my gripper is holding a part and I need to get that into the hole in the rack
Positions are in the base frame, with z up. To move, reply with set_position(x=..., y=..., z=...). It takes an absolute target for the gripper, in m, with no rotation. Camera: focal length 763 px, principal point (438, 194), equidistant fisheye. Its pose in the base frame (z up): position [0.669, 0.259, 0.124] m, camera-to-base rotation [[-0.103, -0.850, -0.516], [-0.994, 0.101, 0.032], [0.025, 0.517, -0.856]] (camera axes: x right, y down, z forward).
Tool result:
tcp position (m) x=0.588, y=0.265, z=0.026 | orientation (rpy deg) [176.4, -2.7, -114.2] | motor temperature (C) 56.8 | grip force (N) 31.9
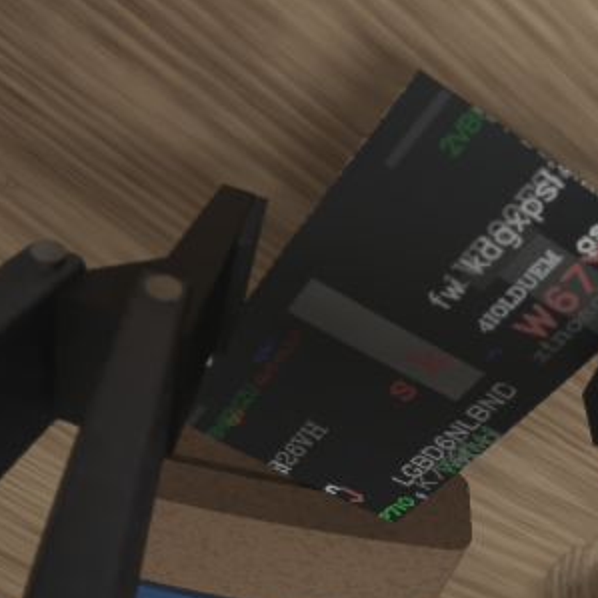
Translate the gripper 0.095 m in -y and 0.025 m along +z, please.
set_position(x=0.588, y=0.170, z=0.051)
